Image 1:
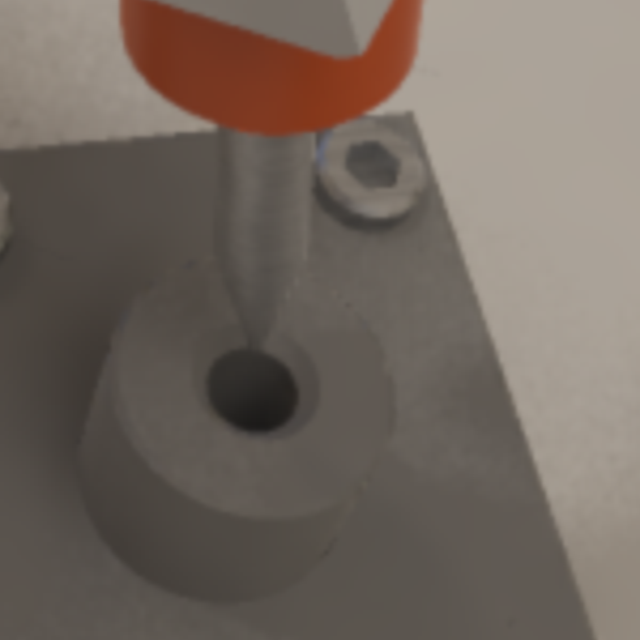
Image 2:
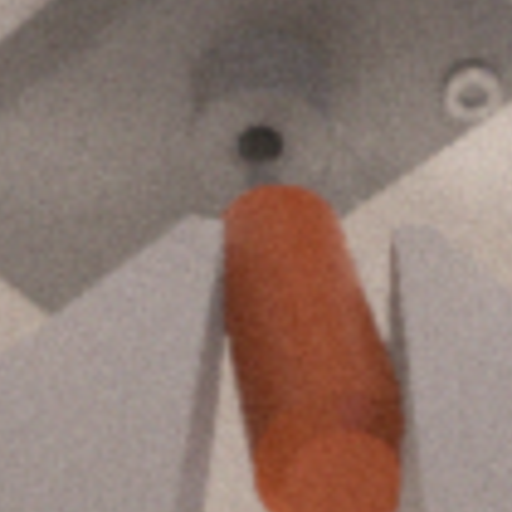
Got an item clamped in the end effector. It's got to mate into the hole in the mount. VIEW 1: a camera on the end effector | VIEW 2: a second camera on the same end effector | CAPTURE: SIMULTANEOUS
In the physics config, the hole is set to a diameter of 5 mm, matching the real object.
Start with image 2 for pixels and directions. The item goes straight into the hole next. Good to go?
Not yet. Tilt the item's back end 5 deg to the left and 14 deg further from the camera, pivoting on its tip. Move the item 0.6 mm to the right and 0.7 mm further from the camera. Then slide it straight in.

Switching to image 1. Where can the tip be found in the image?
x=256, y=346

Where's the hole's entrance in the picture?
x=256, y=381

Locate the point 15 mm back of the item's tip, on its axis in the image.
x=266, y=114

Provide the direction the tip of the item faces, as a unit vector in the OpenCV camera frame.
[-0.08, 0.47, 0.88]

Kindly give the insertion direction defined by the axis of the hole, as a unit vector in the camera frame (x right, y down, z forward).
[-0.27, 0.31, 0.91]

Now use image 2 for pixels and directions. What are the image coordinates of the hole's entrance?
x=260, y=150

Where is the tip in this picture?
x=255, y=167

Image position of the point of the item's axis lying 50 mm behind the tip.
x=322, y=409

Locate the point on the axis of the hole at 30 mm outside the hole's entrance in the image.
x=269, y=343

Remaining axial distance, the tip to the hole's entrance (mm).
3.8 mm

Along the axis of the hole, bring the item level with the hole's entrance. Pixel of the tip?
x=254, y=145

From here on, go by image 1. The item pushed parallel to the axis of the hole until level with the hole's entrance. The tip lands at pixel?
x=239, y=384
